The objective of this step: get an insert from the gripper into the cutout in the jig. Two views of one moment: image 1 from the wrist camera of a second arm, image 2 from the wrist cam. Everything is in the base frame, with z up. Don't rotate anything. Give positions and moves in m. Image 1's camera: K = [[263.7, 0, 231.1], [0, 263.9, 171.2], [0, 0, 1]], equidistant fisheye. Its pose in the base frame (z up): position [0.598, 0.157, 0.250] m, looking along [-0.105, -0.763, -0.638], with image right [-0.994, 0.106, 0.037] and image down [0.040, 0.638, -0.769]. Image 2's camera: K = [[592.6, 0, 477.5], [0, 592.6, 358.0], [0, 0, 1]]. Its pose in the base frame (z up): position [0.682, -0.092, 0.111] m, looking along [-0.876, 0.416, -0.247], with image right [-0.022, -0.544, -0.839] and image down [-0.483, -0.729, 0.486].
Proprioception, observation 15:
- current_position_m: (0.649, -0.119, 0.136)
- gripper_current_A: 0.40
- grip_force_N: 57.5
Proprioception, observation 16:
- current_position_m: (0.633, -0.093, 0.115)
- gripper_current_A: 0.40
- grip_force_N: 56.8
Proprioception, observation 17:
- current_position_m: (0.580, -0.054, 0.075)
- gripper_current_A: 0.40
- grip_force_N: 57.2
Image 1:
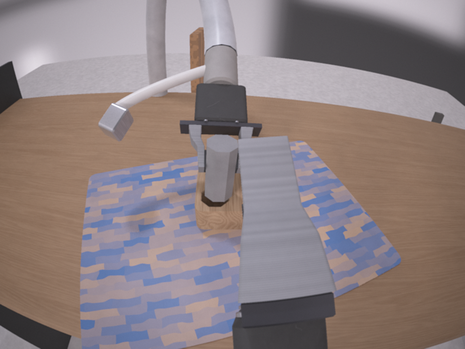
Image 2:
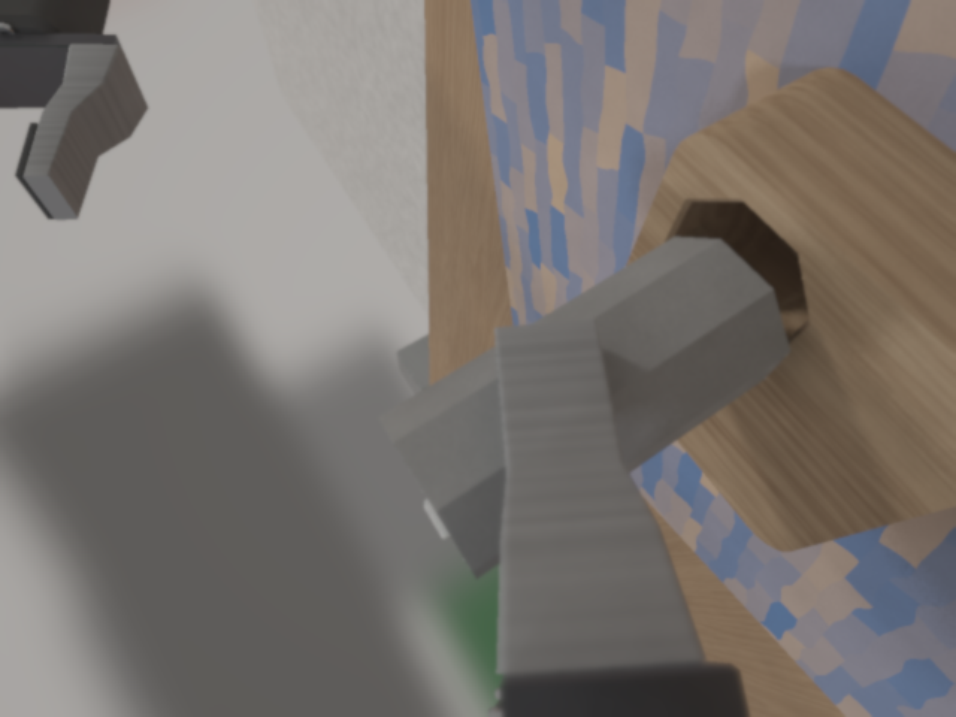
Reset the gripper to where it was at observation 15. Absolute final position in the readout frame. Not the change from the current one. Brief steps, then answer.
Now at (0.580, -0.054, 0.075)
Move by (0.069, -0.065, 0.061)
x: 0.580 + 0.069 = 0.649
y: -0.054 - 0.065 = -0.119
z: 0.075 + 0.061 = 0.136
So: (0.649, -0.119, 0.136)
